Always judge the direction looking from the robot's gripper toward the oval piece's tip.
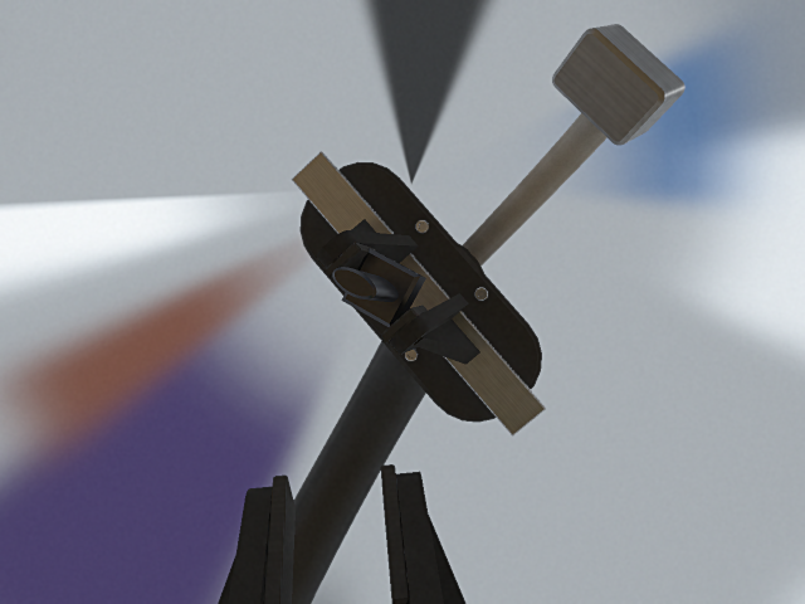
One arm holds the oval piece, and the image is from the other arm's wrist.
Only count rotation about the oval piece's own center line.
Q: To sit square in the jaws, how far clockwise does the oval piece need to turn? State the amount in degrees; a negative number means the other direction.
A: -20

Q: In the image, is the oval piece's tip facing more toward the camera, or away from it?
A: toward
